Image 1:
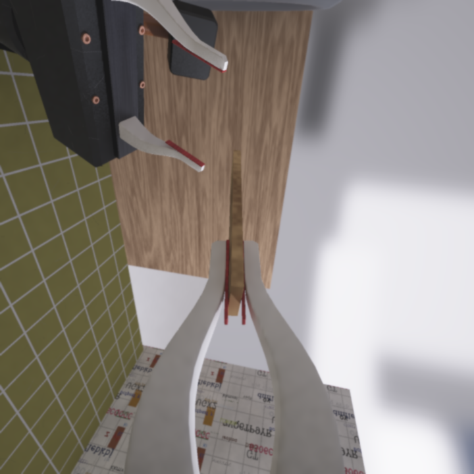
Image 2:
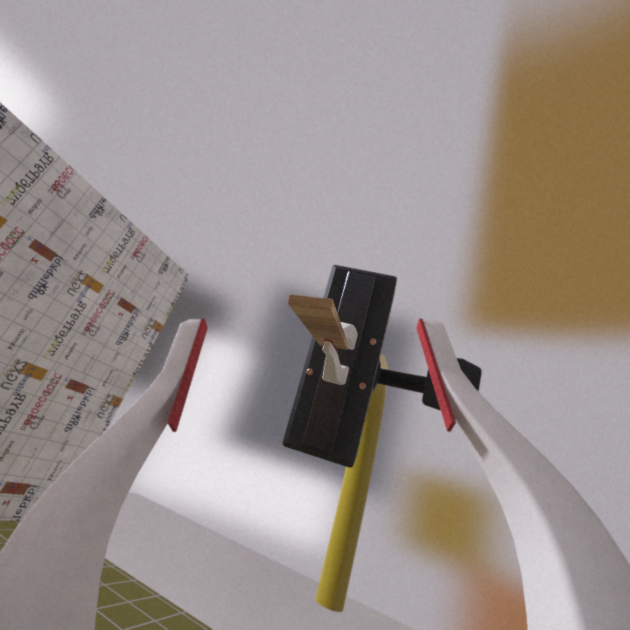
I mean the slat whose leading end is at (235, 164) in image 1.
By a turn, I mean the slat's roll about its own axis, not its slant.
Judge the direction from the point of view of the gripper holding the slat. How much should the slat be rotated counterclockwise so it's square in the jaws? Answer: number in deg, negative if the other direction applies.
6

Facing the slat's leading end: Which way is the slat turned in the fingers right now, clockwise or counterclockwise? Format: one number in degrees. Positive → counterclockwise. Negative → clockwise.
6

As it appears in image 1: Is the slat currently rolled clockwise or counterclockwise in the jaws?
Clockwise

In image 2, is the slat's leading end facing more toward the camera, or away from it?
Toward
